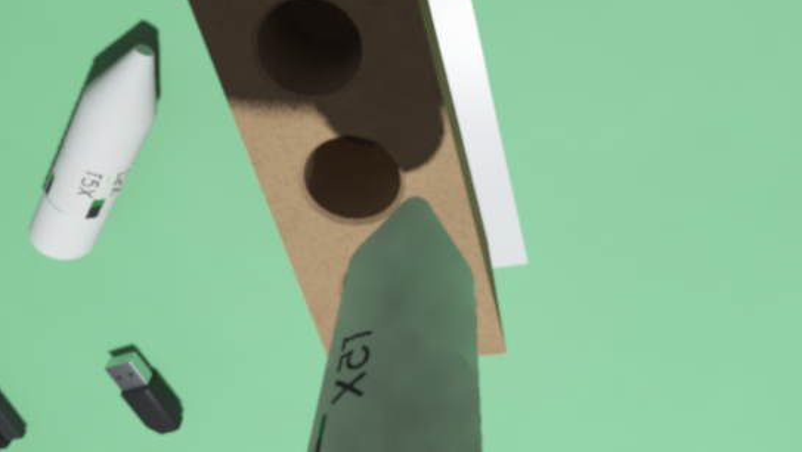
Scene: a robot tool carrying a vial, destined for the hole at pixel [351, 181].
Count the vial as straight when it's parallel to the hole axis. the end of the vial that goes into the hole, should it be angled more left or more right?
left
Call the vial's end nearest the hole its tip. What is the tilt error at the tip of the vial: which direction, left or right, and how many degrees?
Right, 3°
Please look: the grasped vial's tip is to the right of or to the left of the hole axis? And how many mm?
13 mm right
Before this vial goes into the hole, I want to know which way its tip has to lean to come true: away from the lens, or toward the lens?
Away from the lens
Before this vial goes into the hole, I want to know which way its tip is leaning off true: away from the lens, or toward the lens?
Toward the lens
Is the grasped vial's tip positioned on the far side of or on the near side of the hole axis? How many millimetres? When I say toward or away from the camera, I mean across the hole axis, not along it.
4 mm to the near side
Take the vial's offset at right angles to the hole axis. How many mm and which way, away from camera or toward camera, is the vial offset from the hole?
4 mm toward the camera.
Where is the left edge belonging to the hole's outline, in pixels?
[302, 176]
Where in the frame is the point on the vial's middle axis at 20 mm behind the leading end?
[409, 290]
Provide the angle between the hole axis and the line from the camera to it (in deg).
35
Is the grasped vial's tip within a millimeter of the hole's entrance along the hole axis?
no
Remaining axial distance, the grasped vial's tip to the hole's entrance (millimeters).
12 mm
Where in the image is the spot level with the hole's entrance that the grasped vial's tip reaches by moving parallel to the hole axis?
[416, 171]
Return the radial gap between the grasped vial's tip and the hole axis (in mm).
14
